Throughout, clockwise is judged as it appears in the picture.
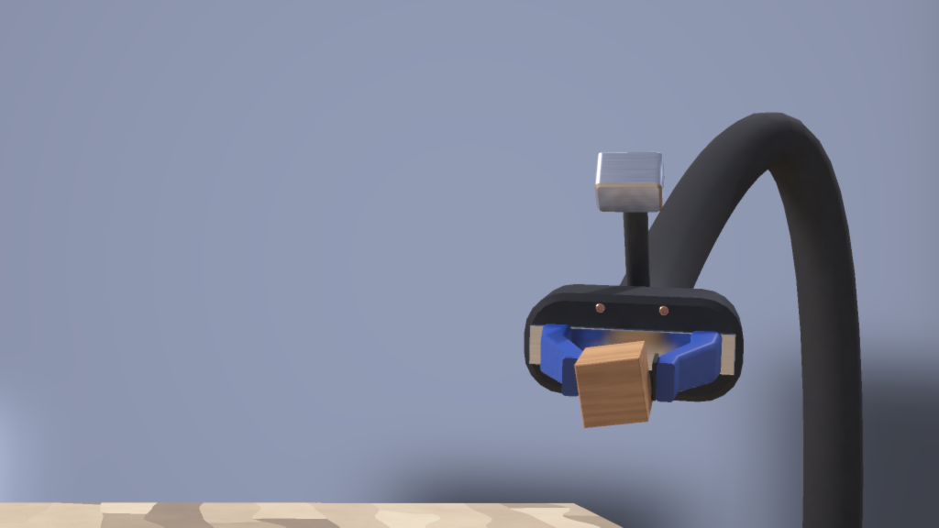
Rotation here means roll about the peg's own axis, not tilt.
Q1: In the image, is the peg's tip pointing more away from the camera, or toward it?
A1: toward

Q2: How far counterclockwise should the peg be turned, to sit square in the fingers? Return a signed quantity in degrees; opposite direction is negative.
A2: -10
